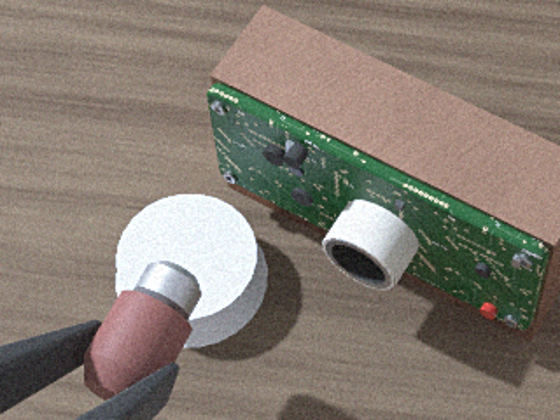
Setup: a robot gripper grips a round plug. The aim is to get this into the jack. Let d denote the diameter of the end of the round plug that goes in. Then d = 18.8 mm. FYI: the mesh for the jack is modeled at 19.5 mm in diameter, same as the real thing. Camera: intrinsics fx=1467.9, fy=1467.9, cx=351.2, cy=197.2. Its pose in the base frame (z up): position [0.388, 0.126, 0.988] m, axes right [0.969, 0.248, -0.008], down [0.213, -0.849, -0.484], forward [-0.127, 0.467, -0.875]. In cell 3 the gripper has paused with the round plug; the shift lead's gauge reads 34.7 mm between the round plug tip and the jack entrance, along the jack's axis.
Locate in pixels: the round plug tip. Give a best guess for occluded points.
[179, 272]
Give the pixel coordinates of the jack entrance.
[358, 264]
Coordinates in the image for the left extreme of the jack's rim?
[332, 247]
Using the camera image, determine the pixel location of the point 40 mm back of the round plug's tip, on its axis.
[112, 387]
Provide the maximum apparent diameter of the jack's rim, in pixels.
62 px
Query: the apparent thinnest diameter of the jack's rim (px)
24 px
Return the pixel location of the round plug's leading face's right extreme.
[198, 283]
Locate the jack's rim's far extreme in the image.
[350, 273]
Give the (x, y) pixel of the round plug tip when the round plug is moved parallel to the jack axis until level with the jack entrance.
[240, 185]
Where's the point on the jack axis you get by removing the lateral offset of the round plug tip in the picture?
[300, 354]
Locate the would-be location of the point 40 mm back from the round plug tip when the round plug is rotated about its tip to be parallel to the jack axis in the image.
[102, 380]
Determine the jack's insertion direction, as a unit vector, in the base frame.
[0.27, 0.96, 0.00]
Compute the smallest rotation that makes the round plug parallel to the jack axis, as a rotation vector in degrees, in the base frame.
[-3, 1, -4]
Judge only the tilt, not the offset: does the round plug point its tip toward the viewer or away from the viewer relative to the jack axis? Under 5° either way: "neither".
neither
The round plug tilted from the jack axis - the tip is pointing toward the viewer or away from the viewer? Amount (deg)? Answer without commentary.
Toward, 1°
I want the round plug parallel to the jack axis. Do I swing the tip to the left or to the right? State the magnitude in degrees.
Right, 5°
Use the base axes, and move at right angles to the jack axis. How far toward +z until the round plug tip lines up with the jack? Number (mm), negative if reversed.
-12.8
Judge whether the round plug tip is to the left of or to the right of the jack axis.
Left
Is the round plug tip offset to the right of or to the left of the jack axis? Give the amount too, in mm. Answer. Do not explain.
Left, 44.0 mm
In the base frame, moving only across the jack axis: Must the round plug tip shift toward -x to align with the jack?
No
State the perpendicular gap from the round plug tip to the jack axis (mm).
44.0 mm
